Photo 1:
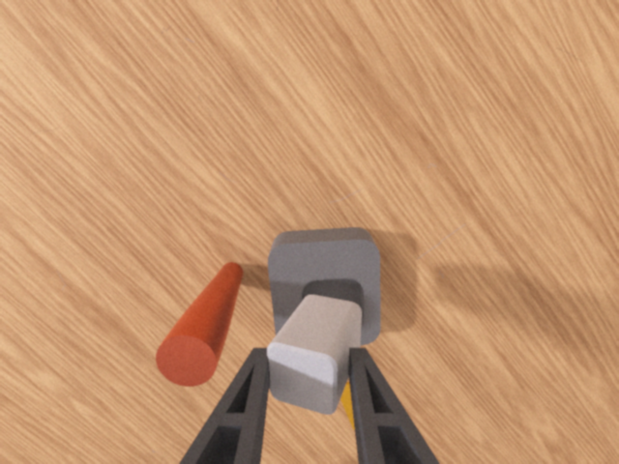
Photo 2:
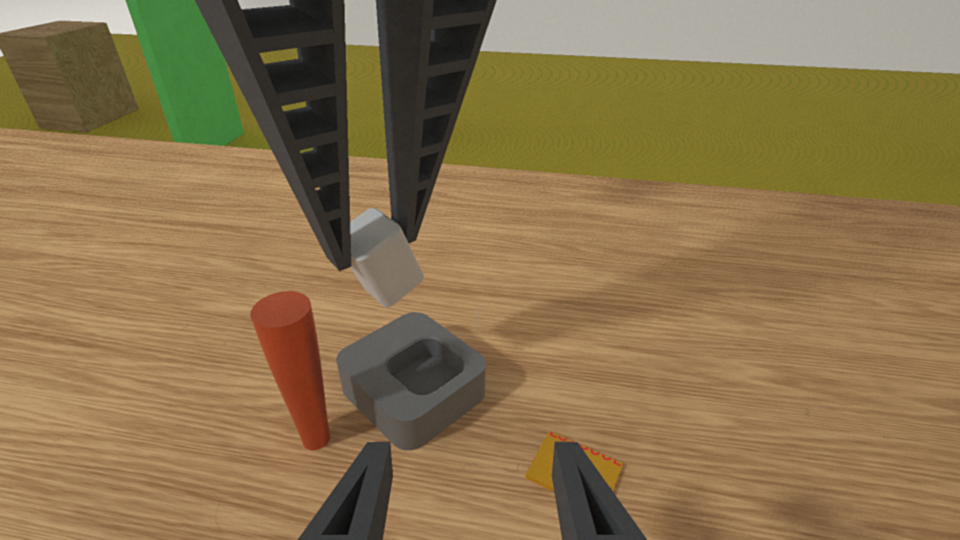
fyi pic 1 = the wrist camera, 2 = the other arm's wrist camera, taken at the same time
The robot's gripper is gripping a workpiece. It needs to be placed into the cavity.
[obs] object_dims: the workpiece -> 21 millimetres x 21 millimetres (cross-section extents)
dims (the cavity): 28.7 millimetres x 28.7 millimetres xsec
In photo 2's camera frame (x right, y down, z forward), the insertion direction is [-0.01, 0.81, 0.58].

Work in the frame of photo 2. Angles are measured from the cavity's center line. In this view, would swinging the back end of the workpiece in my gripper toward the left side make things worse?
Yes

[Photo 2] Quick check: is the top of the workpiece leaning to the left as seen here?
Yes.

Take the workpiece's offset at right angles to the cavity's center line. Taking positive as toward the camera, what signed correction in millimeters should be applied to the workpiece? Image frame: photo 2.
+11.6 mm

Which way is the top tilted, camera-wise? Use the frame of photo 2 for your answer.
Toward the camera.

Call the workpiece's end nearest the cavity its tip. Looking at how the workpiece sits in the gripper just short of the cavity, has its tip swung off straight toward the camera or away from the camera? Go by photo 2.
Its tip has swung 13° away from the camera.

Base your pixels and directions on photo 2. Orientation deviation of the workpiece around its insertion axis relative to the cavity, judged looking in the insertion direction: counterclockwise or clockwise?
clockwise

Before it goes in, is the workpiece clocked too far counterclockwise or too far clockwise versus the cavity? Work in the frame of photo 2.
clockwise
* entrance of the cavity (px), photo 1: [333, 308]
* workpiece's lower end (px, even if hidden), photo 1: [332, 322]
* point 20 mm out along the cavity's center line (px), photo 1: [336, 332]
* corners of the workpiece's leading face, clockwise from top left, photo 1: [307, 294], [360, 304], [357, 351], [307, 339]
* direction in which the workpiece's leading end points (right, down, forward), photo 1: [0.36, -0.32, 0.88]
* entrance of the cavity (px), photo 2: [425, 363]
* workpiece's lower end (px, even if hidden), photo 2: [393, 281]
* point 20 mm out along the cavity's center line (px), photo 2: [423, 329]
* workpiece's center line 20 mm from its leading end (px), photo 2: [375, 250]
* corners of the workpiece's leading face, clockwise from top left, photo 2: [363, 285], [398, 257], [425, 278], [389, 308]
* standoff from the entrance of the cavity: 37.2 mm
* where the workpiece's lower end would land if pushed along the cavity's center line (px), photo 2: [400, 347]
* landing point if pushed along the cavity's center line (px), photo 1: [328, 278]
